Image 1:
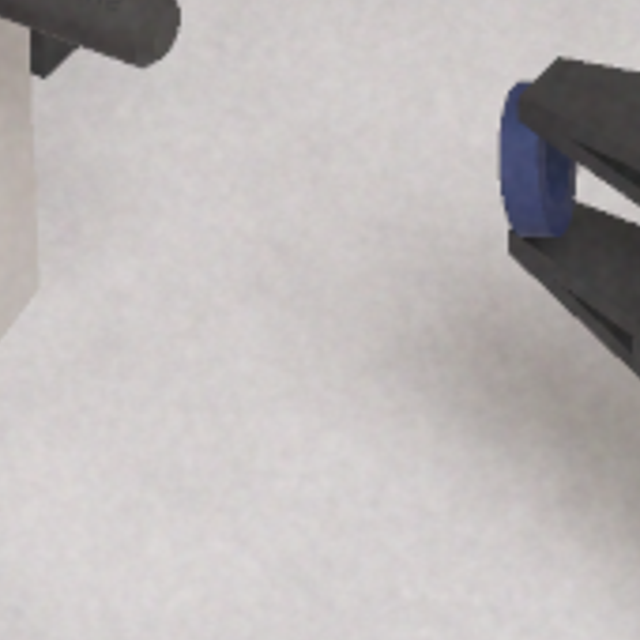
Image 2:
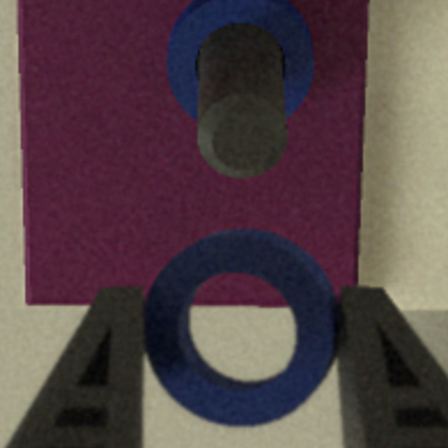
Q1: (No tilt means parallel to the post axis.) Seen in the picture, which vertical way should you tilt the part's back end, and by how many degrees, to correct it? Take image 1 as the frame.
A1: Down, 20°
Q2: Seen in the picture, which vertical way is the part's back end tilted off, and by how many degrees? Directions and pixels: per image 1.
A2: Up, 20°
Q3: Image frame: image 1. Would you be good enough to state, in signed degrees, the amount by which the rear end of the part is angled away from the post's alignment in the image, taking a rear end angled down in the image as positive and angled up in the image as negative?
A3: -20°
